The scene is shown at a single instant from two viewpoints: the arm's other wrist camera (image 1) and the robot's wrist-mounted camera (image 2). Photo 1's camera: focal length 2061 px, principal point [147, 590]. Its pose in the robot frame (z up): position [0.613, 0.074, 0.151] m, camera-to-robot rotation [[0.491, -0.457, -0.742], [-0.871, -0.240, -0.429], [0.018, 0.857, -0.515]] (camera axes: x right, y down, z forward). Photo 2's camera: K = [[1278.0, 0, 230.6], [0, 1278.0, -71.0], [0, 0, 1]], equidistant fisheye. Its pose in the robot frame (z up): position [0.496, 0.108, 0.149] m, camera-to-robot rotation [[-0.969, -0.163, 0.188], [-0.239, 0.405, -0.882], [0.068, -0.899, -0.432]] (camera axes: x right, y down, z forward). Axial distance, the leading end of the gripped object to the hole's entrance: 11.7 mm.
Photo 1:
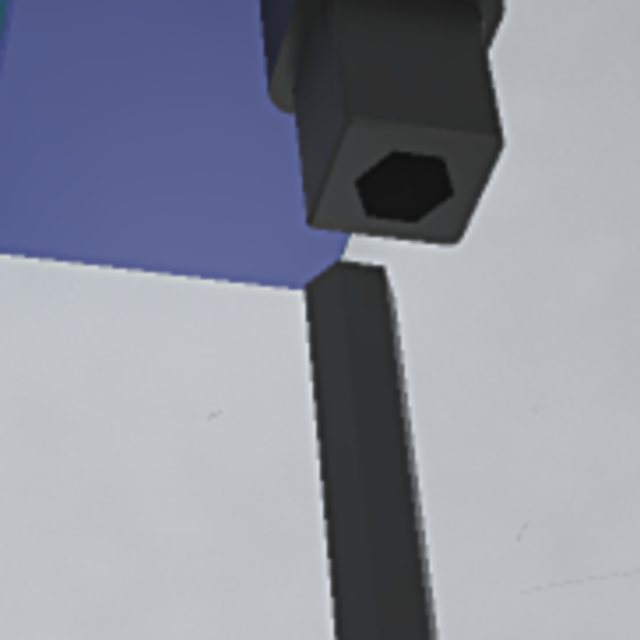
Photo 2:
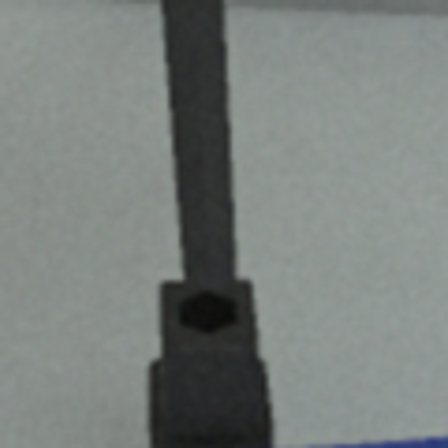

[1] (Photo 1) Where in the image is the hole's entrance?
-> [404, 187]
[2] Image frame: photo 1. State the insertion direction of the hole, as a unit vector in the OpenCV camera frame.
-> [-0.03, -0.82, 0.57]
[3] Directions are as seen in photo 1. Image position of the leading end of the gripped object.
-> [349, 292]
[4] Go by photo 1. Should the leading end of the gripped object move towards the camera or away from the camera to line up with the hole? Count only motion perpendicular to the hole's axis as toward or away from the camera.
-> Away
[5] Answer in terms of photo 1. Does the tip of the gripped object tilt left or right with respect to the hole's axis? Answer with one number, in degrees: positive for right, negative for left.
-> 0.4
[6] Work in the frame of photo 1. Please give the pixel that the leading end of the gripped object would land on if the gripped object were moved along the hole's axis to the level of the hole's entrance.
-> [336, 179]
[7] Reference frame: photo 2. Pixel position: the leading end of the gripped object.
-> [209, 269]
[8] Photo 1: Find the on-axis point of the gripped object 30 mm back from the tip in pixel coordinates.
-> [385, 622]
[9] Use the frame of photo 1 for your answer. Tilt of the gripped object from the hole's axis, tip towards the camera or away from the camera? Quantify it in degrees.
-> Away, 2.5 degrees
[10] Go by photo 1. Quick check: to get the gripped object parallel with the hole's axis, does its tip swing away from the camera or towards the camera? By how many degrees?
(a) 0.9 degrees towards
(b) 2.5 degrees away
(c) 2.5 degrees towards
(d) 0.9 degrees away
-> c
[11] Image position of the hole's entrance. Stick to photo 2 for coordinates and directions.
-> [207, 312]
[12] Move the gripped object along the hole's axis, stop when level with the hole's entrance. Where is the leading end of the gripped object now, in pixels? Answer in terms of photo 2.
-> [210, 343]
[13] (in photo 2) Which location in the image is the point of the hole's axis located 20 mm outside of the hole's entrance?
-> [205, 181]
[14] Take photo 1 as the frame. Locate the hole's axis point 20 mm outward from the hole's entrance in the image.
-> [433, 386]
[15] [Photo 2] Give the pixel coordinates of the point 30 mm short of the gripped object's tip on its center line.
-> [195, 43]
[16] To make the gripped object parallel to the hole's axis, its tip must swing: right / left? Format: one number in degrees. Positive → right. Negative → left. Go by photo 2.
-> -2.1
